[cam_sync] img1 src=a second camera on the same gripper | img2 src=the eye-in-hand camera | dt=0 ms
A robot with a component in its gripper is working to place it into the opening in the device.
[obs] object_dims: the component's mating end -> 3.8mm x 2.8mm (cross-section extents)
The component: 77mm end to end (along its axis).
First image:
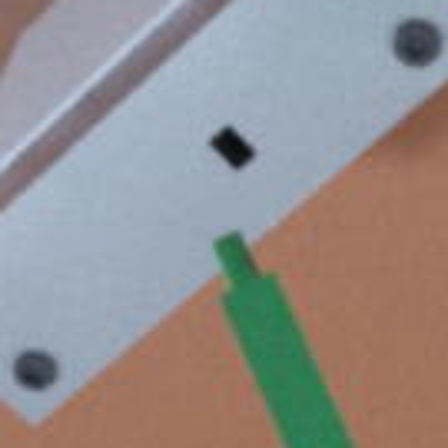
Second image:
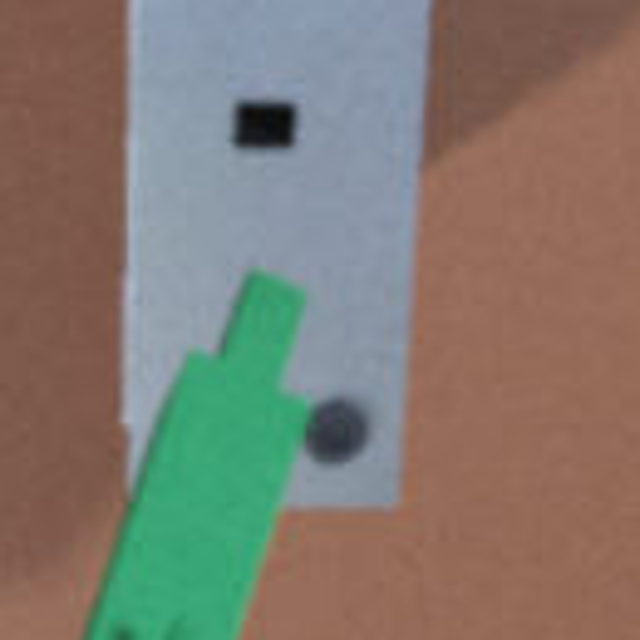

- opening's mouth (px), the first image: (232, 148)
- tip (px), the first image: (232, 252)
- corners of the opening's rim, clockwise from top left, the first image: (206, 142), (228, 122), (259, 153), (236, 173)
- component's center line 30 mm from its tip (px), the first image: (311, 428)
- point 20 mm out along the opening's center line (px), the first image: (209, 243)
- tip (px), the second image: (272, 296)
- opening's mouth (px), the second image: (264, 126)
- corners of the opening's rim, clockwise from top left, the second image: (233, 101), (297, 102), (295, 150), (232, 149)
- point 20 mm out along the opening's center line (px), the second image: (274, 207)
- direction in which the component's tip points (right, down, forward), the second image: [0.21, -0.65, 0.73]
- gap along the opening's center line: 26.2 mm
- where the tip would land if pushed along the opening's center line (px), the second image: (259, 180)
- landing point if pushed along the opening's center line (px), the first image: (260, 126)
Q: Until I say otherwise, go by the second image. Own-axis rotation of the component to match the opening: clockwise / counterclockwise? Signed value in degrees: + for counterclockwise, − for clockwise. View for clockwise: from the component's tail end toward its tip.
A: 22
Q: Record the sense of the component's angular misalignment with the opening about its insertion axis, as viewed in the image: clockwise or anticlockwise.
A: clockwise
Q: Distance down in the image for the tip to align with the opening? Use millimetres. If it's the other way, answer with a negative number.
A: -3.5
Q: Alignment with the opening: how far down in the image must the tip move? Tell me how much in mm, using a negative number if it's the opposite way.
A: -3.5
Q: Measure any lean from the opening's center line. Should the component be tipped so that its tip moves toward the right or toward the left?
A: Its tip should move toward the left.
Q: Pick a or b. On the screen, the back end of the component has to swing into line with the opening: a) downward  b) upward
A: b
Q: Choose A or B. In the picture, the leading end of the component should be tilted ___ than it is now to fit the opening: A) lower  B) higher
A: A
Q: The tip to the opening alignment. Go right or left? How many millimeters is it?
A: right, 0.2 mm
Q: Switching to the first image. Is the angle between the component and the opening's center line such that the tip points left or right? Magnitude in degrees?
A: left, 16°
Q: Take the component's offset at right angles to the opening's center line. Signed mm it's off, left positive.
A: -2.1 mm
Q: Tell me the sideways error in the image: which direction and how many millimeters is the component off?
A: Right, 2.1 mm
